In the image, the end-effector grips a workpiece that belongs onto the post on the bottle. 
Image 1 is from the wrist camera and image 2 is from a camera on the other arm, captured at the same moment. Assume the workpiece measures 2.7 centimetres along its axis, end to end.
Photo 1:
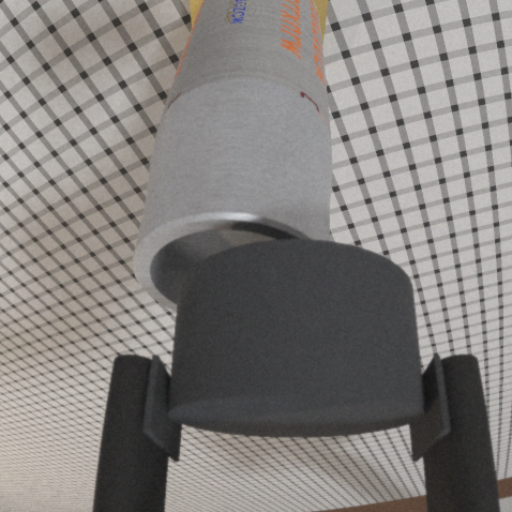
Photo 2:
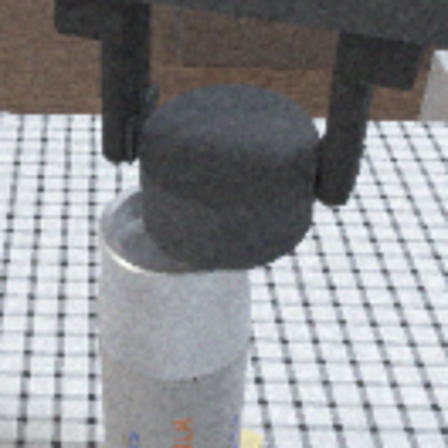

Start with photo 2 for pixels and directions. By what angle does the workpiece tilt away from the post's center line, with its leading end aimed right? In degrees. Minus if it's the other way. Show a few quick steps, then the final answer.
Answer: Leading end at (226, 208)
20 mm back along its center line: (227, 161)
If it were straight, that would be at (229, 156)
The difference has a component of 2.0 px left
At about 3.49 px/mm, that's 2.0 / 3.49 = 0.6 mm
Its rear end leans asin(0.6 / 20) = 2° that way, so its leading end points right
=> 2
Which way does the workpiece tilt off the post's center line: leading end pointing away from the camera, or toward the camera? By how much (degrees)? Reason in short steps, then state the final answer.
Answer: If it were straight, the workpiece would be seen about 49° from end-on
It's seen about 43° from end-on
Its rear end leans 49 - 43 = 6° toward the camera, so its leading end points away from the camera
=> away, 6 degrees
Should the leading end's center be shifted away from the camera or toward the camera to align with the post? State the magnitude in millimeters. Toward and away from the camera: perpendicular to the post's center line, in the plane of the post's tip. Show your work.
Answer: Photo 2: leading end at (226, 208), post at (174, 222)
Photo 1: leading end at (295, 299), post at (231, 281)
Let g be the gap along the axis, d the offset away from photo 2's camera, and s the offset to the right in photo 2
s ≈ 15.7 mm
In photo 2 it looks 4.5 mm out along the axis: 0.75 g + 0.67 d - 0.02 s = 4.5
In photo 1 it looks 2.9 mm out along the axis: 0.85 g - 0.48 d - 0.23 s = 2.9
Solving: g = 7.2 mm, d = -0.9 mm
=> away, 0.9 mm
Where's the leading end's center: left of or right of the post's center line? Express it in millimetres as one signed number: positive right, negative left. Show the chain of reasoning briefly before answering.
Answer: Leading end at (226, 208), post at (174, 222)
Gap along the axis ≈ 7.2 mm
Pushed straight on, it lands at (225, 225)
Its miss has a component of 51.0 px right
Scale that way ≈ 3.26 px/mm
Offset = 51.0 / 3.26 = 15.6 mm
=> 15.6
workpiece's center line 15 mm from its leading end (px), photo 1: (296, 364)
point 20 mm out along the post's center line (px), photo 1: (225, 359)
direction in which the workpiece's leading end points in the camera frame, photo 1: [0.00, -0.93, 0.37]
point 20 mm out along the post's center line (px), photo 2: (175, 173)
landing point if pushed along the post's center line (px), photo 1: (295, 272)
